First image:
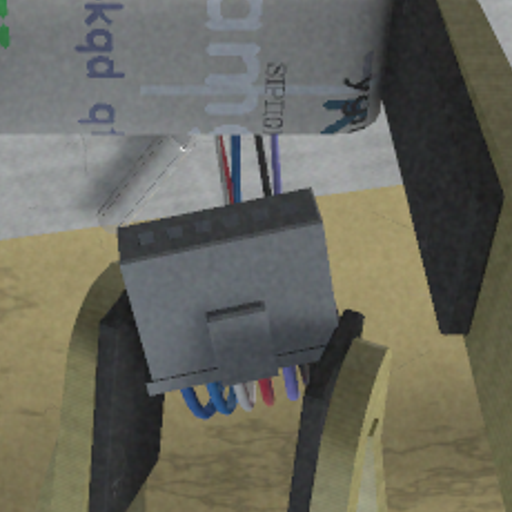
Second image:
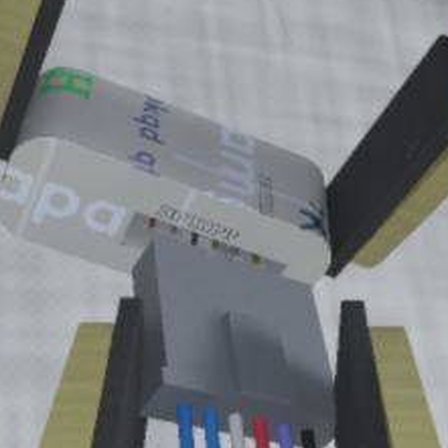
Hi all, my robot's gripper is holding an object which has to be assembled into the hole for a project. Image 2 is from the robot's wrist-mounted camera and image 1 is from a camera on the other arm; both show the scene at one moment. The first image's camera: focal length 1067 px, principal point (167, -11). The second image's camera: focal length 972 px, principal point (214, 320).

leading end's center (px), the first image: (217, 223)
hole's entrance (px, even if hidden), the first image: (222, 82)
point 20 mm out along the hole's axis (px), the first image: (217, 231)
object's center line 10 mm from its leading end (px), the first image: (231, 291)
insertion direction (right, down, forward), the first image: [0.00, -0.88, -0.47]
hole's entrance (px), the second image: (204, 254)
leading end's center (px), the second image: (223, 275)
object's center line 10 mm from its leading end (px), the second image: (234, 343)
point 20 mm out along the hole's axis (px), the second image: (198, 368)
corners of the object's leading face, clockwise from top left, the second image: (152, 236), (310, 282), (285, 309), (131, 267)
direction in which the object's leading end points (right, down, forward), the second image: [-0.12, -0.78, 0.61]
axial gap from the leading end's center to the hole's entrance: 12.1 mm
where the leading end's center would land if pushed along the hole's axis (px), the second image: (225, 209)
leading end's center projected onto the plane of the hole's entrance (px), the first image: (219, 127)

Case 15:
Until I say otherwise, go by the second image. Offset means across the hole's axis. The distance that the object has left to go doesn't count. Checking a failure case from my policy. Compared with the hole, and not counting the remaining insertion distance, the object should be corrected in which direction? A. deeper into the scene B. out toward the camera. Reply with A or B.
A

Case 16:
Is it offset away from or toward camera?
Toward

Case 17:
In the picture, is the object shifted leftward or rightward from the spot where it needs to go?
It's shifted rightward.

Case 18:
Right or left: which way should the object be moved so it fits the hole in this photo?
left

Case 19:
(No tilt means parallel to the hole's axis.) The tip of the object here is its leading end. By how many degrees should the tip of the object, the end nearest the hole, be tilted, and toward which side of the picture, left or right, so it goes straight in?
8.7° to the right

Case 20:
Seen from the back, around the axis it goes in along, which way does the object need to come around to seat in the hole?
Counterclockwise

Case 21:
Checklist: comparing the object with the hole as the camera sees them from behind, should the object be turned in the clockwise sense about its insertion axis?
No

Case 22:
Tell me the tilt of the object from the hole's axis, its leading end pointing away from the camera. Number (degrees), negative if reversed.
-6.4

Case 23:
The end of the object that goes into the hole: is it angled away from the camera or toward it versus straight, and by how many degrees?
Toward the camera, 6.4°

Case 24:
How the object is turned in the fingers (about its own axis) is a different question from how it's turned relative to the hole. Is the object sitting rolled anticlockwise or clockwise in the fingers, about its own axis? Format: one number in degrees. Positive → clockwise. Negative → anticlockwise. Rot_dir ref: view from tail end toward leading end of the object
30.3
